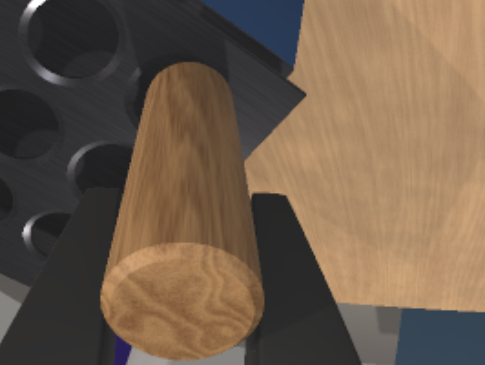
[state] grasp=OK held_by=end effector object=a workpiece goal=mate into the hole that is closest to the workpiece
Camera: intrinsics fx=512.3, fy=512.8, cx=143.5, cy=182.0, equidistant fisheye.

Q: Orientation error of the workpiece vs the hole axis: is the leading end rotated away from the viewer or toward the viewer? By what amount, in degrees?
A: Away, 8 degrees
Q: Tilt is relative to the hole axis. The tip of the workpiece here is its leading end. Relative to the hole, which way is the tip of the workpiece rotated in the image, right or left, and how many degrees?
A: Right, 2 degrees
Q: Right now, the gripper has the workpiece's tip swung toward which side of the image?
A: Right
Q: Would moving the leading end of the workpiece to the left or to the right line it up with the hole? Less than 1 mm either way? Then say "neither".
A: Left
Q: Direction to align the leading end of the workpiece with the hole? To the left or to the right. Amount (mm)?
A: Left, 3.4 mm
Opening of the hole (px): x=176, y=101
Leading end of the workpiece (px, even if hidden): x=189, y=101
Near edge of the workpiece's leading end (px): x=187, y=65
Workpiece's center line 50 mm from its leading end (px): x=186, y=211
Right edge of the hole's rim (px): x=220, y=99
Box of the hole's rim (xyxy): [131, 61, 220, 138]
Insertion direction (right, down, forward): [0.04, -0.62, 0.78]
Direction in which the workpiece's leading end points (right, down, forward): [0.09, -0.51, 0.85]
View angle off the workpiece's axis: 22 degrees
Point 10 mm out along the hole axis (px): x=176, y=121
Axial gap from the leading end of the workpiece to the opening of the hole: 1.4 mm
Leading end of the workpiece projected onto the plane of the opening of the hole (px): x=189, y=98
